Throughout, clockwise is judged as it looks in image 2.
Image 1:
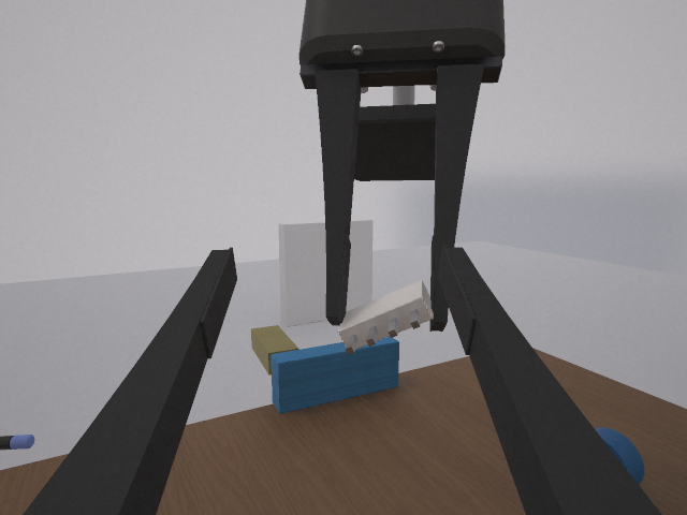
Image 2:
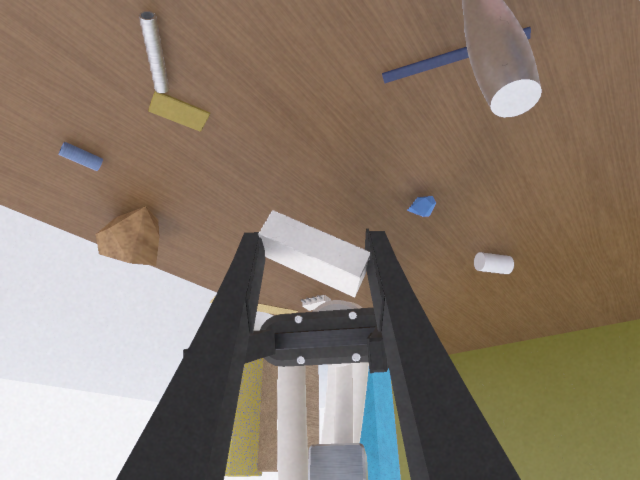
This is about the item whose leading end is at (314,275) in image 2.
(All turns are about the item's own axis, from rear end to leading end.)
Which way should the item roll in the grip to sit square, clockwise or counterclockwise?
counterclockwise
